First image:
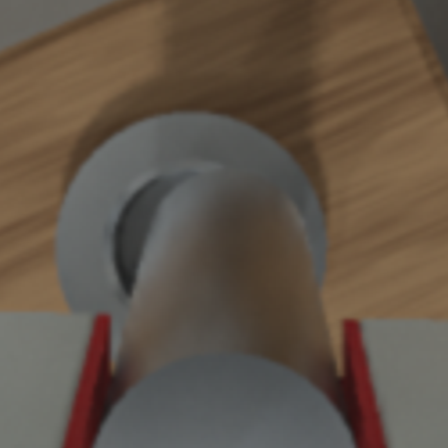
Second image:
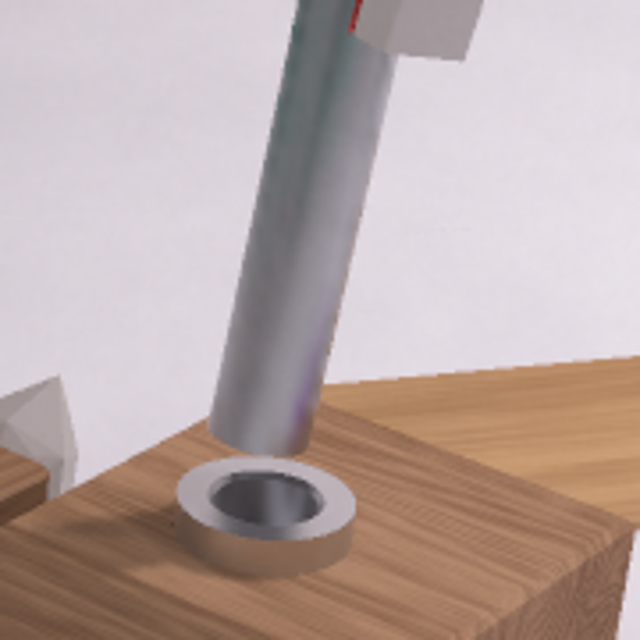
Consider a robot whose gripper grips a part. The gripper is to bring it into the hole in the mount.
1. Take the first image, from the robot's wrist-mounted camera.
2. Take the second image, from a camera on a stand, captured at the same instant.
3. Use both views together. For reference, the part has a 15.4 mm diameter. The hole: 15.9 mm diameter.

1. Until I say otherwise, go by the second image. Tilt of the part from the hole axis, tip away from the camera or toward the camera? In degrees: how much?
toward, 4°

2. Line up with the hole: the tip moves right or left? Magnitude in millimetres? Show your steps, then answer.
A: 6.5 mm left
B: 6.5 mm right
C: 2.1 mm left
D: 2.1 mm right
Tip at (258, 435), hole at (266, 497)
Gap along the axis ≈ 8.7 mm
Pushed straight in, it lands at (253, 487)
Its miss has a component of 14.1 px left
Scale that way ≈ 6.65 px/mm
Offset = 14.1 / 6.65 = 2.1 mm
Answer: D

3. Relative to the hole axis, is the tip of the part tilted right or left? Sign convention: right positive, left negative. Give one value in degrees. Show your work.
Tip at (258, 435)
50 mm back along its center line: (330, 111)
If it were straight, that would be at (290, 113)
The difference has a component of 39.6 px right
At about 7.11 px/mm, that's 39.6 / 7.11 = 5.6 mm
Its tail end leans asin(5.6 / 50) = 6° that way, so its tip points left
Answer: -6
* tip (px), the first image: (227, 248)
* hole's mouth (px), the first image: (190, 248)
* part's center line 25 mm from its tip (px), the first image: (226, 294)
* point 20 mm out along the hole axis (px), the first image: (187, 253)
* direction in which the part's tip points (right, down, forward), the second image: [-0.18, 0.86, 0.48]
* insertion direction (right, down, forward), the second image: [-0.07, 0.84, 0.55]
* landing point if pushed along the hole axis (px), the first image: (227, 246)
